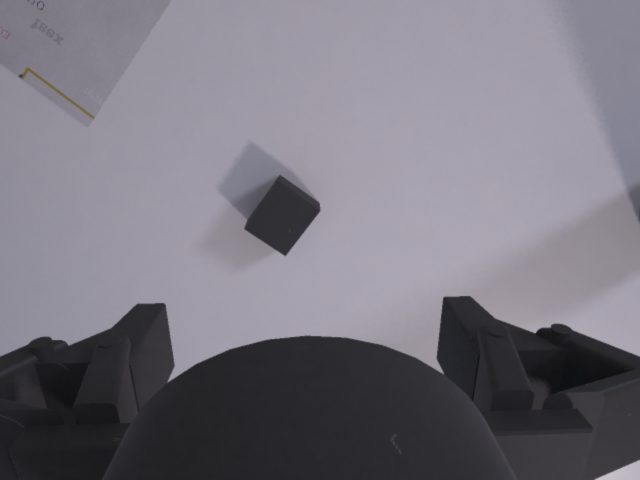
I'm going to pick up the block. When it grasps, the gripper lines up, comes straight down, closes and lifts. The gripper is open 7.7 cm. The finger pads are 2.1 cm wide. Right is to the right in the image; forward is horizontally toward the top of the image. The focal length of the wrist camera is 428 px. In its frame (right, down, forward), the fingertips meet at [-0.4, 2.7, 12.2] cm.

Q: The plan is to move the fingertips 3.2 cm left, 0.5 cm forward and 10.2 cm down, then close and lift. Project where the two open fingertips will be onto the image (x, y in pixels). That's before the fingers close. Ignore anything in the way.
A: [163, 213] and [317, 210]

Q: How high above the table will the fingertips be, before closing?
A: 0.4 cm

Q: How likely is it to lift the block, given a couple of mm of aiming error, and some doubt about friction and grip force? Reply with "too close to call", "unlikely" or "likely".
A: too close to call

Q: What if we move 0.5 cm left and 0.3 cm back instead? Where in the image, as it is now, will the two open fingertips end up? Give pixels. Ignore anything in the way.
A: [153, 345] and [421, 338]

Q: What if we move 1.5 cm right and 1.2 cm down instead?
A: [229, 312] and [474, 306]

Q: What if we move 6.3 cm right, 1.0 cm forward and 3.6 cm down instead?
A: [372, 251] and [581, 247]

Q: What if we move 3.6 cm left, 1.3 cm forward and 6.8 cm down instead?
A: [125, 220] and [309, 217]
